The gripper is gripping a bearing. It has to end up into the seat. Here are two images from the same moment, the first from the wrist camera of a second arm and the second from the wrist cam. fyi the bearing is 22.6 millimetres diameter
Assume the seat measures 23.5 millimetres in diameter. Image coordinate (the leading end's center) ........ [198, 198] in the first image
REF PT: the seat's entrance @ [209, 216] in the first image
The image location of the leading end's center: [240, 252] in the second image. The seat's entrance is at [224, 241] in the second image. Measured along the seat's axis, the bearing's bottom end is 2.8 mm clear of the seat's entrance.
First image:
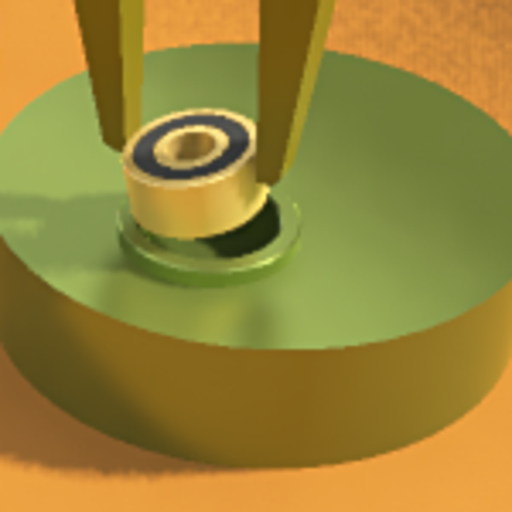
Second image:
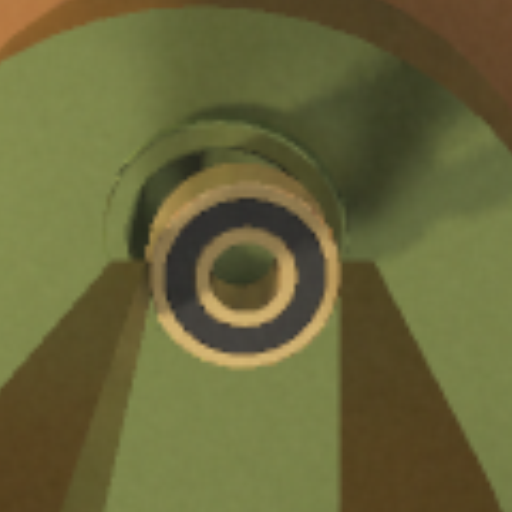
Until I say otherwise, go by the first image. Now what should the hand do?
Swing the bearing's back end 11° to the right, pivoting on its leading end. Move the bearing 1.9 mm to the right and 1.1 mm toward the viewer. Then push it straight in.

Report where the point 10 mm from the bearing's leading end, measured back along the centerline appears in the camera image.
[190, 146]

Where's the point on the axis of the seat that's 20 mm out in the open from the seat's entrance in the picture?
[216, 110]

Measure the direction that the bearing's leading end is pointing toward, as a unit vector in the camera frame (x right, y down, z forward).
[0.18, 0.71, 0.69]

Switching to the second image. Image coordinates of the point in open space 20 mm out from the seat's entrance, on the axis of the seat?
[205, 306]

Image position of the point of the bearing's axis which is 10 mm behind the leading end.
[246, 277]

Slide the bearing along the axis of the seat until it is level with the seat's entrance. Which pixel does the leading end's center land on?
[242, 244]

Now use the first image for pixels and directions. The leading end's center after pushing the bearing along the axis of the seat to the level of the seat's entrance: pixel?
[198, 212]

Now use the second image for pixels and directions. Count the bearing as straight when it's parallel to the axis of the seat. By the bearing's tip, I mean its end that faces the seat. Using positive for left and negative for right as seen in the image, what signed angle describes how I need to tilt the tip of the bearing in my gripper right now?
-8°

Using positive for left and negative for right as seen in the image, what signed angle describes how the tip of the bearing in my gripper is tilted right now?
8°
